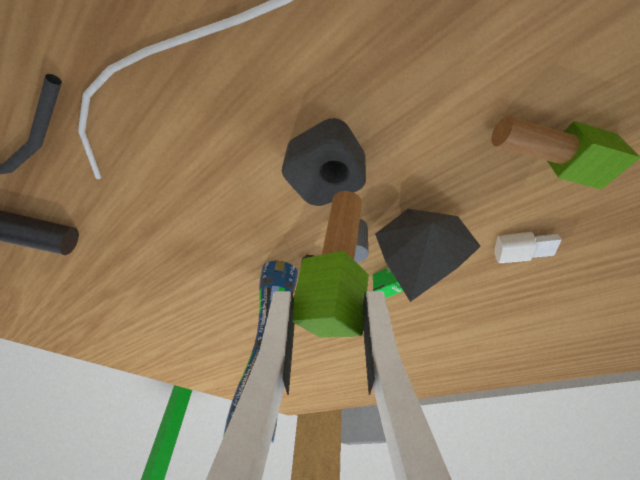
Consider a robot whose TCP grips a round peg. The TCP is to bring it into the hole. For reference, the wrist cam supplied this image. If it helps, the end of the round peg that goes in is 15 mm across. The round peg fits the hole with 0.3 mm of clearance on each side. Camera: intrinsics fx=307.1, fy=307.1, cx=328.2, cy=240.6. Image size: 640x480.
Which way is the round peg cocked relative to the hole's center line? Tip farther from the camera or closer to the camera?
closer

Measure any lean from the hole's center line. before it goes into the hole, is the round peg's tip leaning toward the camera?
yes

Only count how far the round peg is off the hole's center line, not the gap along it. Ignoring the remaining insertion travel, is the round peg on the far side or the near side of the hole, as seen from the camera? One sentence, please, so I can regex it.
It is on the far side.

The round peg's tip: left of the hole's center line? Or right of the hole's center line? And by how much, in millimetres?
8 mm right

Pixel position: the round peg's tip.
(347,201)

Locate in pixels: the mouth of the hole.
(334,173)

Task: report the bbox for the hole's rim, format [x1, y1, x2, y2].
[320, 161, 348, 184]

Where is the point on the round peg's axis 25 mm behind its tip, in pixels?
(340,241)

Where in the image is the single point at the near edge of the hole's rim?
(334,161)

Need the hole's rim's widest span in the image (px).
29

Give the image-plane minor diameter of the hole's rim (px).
23

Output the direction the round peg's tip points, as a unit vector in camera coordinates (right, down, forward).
[0.16, -0.83, 0.54]

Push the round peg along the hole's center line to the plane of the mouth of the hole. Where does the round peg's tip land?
(347,177)
